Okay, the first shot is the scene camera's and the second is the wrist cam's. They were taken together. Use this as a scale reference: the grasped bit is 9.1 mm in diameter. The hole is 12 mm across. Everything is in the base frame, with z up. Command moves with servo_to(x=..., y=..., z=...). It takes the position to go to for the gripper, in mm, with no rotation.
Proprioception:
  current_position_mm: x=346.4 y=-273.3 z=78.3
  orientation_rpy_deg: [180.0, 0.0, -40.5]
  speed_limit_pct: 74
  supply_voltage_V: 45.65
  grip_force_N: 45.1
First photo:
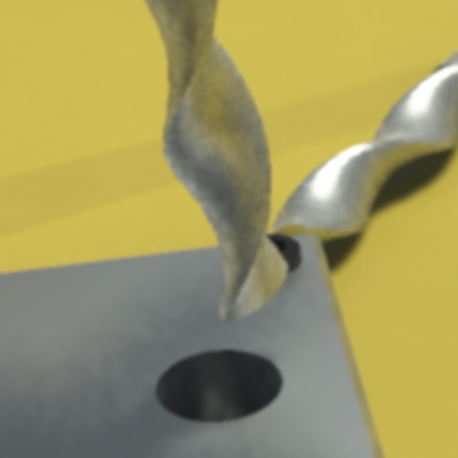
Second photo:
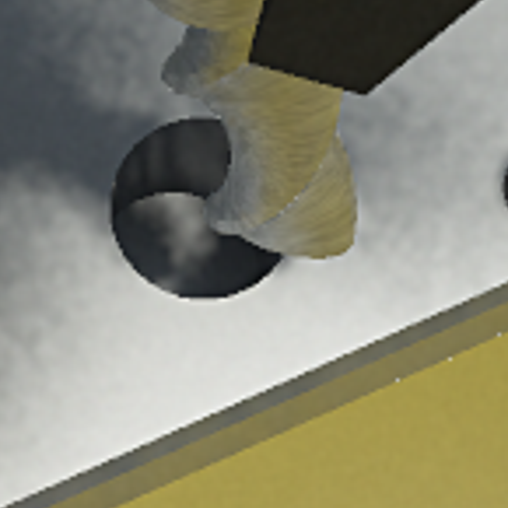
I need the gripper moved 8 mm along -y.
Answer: servo_to(x=346.4, y=-281.3, z=78.3)
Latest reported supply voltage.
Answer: 45.65 V
